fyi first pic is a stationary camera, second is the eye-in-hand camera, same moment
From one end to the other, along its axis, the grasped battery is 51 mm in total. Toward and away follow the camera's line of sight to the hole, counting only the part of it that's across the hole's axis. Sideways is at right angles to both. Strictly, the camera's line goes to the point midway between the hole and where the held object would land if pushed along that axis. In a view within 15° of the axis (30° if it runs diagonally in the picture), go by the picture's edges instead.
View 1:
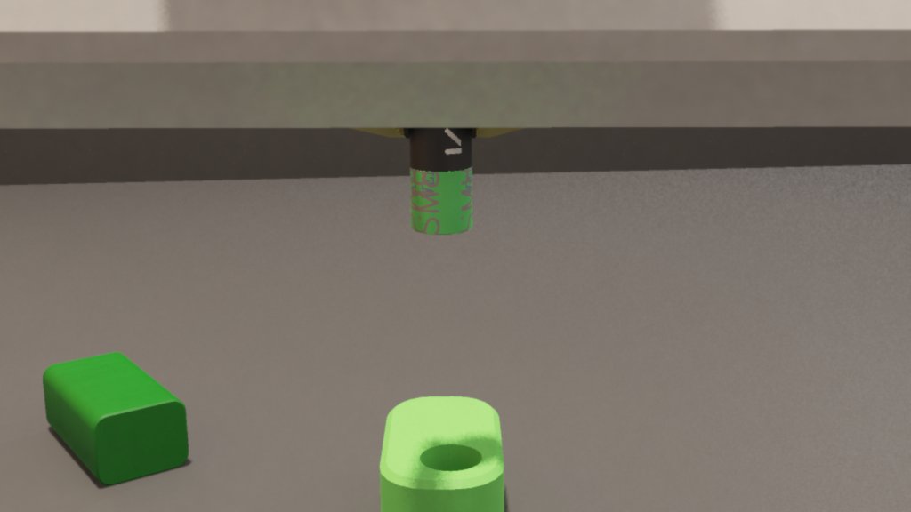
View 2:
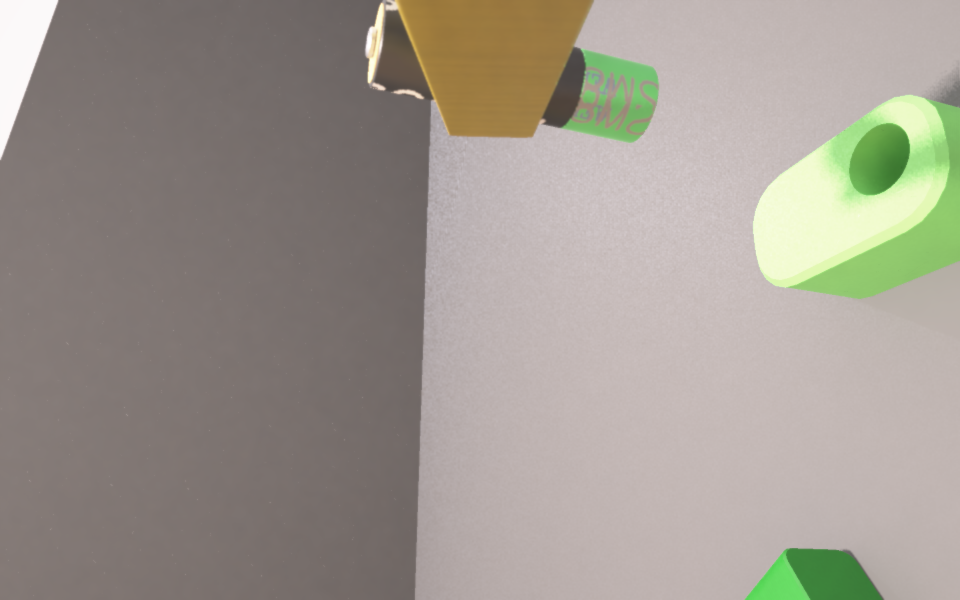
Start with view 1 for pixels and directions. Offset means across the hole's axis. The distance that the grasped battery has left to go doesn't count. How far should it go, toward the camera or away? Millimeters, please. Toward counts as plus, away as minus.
-1.9 mm
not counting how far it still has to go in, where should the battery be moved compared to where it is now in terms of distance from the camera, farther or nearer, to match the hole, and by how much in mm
farther, 1.9 mm
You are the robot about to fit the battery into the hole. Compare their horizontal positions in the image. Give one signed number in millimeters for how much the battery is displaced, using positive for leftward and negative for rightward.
+1.8 mm
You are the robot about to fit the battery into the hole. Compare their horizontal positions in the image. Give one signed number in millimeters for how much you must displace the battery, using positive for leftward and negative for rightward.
-1.8 mm
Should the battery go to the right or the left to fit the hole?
It should go to the right.
